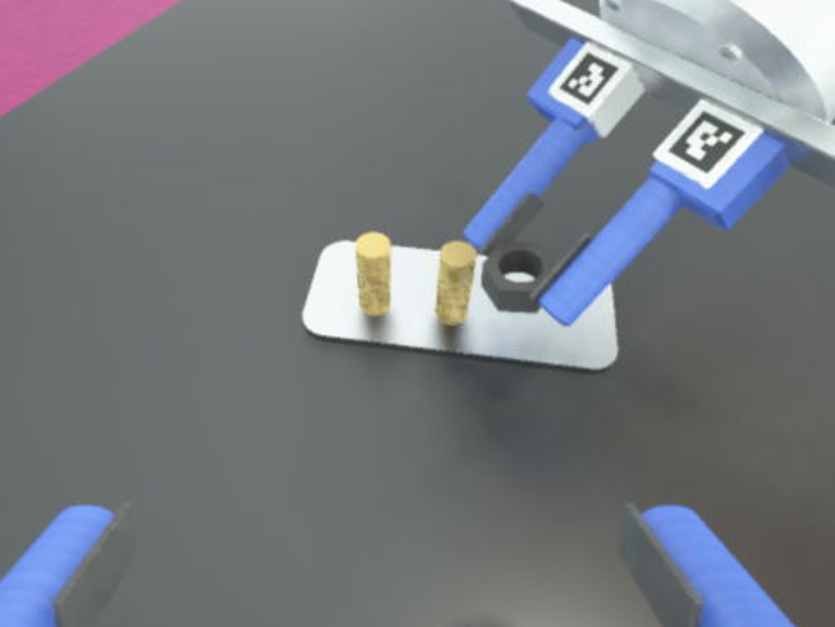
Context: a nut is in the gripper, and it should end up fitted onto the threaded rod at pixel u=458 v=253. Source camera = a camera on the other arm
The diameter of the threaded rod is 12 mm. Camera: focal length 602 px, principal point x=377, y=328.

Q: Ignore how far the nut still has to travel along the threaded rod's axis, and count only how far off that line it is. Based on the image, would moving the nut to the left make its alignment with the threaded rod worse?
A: No
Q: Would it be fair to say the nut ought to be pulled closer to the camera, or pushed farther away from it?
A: pushed
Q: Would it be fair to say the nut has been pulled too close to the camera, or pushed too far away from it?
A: pulled
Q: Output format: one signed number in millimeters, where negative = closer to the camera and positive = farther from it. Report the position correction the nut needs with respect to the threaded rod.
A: 12
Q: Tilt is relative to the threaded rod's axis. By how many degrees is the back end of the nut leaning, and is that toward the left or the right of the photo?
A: 5.3°, toward the left.
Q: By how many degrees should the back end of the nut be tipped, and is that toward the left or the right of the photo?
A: 5.3°, toward the right.
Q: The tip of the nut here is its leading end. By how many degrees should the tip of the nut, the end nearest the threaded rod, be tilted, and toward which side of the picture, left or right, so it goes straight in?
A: 5.3° to the left
